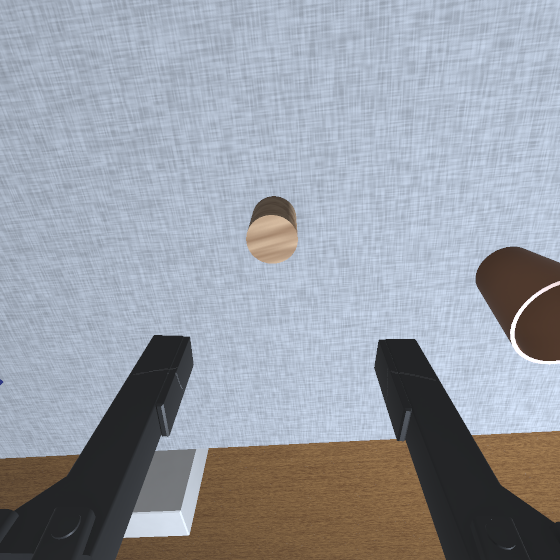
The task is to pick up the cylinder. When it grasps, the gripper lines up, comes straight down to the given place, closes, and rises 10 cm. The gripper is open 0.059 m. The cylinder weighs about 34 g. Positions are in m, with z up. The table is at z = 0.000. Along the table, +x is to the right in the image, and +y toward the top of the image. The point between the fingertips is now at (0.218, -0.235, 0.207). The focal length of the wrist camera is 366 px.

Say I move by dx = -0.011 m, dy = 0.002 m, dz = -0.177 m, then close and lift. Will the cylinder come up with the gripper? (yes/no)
no

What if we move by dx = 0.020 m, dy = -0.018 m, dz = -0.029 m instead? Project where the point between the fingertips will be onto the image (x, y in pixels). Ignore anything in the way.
(332, 342)

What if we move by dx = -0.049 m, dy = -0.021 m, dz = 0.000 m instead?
(143, 397)

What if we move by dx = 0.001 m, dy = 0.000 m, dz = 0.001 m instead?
(286, 353)

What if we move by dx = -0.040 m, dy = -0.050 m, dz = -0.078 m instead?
(215, 333)

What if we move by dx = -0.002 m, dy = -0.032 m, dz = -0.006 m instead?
(277, 409)

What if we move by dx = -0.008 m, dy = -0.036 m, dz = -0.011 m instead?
(264, 407)

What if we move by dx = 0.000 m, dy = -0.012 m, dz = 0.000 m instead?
(283, 378)

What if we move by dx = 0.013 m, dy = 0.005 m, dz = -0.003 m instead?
(324, 334)
